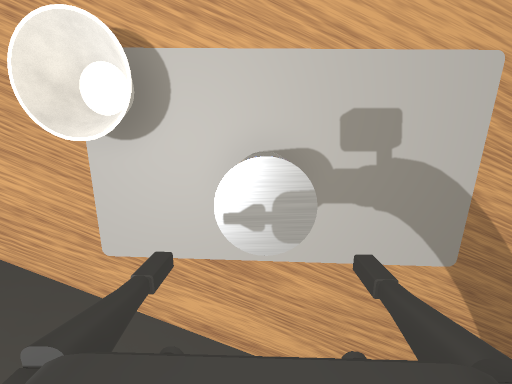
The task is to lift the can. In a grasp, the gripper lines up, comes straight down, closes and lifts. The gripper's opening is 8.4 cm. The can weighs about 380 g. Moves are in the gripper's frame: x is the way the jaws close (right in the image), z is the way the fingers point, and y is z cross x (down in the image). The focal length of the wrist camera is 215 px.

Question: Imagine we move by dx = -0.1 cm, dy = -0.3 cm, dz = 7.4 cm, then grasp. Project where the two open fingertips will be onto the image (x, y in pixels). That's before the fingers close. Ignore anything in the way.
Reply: [209, 208] and [314, 209]

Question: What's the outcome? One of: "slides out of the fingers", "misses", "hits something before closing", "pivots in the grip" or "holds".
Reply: holds

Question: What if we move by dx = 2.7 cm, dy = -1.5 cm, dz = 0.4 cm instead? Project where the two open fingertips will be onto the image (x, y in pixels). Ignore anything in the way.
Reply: [231, 228] and [413, 230]

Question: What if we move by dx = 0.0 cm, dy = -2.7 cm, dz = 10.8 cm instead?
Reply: [217, 172] and [307, 173]

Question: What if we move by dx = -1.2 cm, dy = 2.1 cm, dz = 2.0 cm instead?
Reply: [170, 274] and [314, 276]

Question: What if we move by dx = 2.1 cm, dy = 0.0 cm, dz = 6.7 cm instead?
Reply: [234, 214] and [344, 215]
